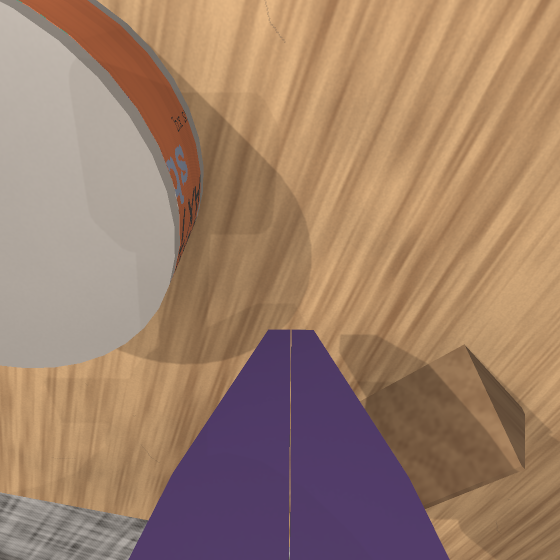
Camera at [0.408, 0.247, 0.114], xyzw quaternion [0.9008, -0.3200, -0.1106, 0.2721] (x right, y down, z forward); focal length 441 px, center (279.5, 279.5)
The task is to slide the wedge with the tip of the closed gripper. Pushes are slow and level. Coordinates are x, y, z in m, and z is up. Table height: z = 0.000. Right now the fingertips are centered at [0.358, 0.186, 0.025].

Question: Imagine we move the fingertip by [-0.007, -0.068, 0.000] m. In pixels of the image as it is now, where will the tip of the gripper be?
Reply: [399, 466]

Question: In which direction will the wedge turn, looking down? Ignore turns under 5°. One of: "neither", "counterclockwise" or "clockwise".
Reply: counterclockwise
